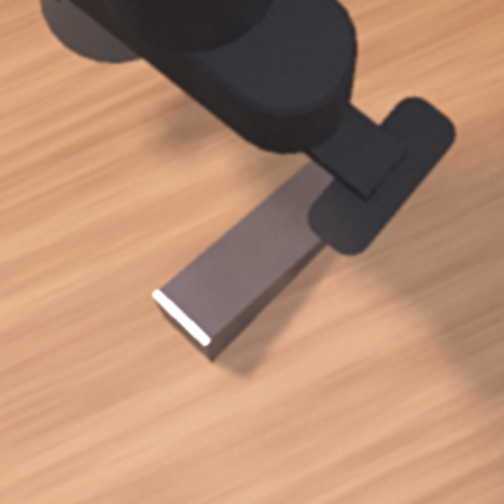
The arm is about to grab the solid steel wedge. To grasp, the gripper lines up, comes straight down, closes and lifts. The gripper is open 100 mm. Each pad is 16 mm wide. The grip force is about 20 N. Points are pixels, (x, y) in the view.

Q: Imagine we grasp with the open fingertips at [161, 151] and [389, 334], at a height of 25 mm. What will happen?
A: It's held firmly, and lifts cleanly.
